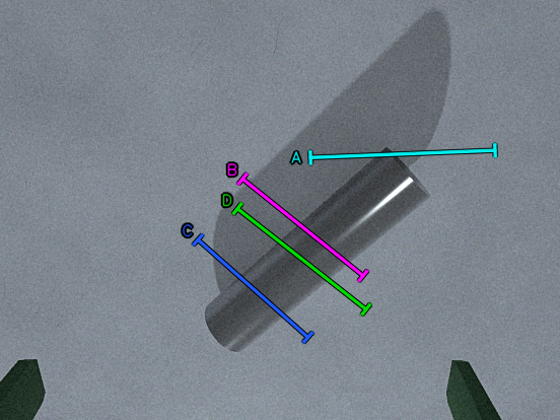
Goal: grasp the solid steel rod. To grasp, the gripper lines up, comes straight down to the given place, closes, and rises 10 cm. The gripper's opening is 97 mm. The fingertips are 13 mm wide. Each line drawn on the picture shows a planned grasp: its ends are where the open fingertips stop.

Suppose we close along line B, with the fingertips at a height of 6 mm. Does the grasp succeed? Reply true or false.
true
